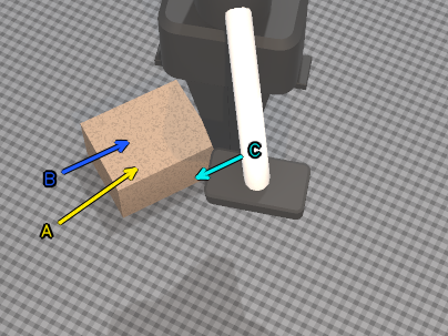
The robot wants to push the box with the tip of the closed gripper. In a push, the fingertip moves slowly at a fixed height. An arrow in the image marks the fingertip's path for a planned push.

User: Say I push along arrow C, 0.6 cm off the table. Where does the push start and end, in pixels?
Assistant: From [241, 156] to [197, 177]

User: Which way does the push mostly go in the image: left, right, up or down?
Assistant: left

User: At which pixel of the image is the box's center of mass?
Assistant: [149, 148]

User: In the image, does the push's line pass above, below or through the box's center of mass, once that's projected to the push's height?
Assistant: Below it

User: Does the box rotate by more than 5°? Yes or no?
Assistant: Yes
